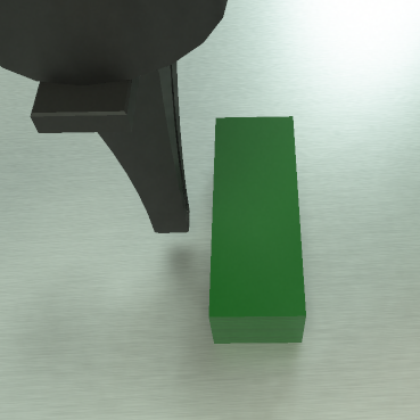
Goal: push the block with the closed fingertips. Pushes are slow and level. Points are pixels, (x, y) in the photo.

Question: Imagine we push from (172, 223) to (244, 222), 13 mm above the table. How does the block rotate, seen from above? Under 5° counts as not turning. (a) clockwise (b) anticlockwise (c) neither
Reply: c
